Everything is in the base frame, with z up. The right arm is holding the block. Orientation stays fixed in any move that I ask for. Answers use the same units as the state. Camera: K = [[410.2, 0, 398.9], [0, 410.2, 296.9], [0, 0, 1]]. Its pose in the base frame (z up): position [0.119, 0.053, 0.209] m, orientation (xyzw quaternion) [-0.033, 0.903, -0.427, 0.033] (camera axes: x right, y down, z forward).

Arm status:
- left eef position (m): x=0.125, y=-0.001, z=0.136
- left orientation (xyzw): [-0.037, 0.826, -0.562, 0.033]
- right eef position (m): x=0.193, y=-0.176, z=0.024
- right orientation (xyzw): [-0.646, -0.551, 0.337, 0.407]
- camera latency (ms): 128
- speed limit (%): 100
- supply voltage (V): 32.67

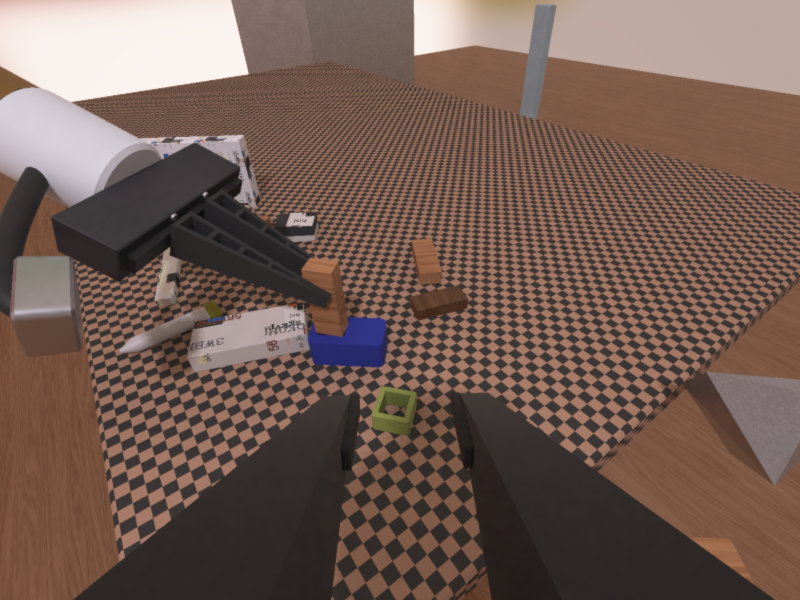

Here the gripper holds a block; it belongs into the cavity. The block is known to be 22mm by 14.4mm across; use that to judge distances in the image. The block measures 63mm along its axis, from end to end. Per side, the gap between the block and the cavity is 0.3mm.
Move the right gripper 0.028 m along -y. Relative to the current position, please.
x=0.000, y=-0.028, z=0.000
